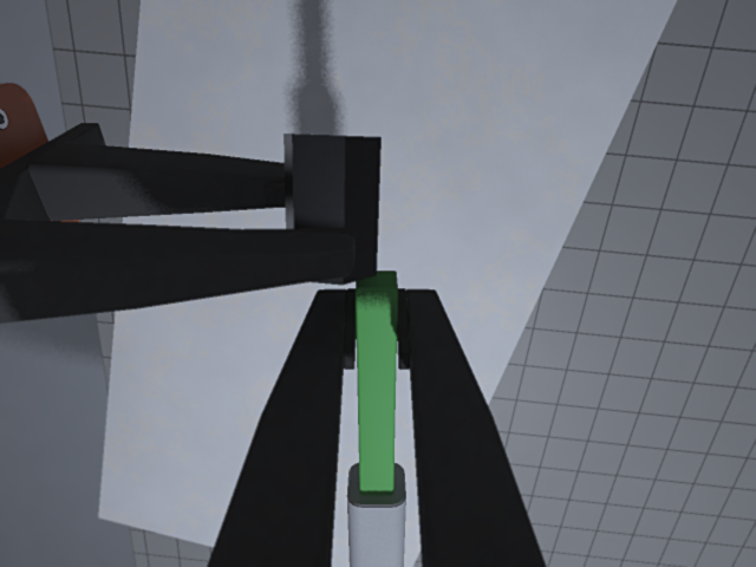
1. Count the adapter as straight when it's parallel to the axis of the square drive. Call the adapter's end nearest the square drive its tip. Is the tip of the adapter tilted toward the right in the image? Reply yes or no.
no

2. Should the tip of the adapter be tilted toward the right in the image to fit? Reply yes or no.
yes

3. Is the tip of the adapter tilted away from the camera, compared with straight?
No

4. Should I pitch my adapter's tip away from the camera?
Yes.

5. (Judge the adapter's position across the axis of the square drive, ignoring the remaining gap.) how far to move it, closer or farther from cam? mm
farther, 1.1 mm

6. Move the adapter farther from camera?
Yes

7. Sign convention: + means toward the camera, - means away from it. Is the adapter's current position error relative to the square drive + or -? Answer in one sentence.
The error is +.

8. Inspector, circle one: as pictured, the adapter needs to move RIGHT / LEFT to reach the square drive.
Right

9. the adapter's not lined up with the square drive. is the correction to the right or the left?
to the right

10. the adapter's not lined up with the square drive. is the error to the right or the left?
to the left
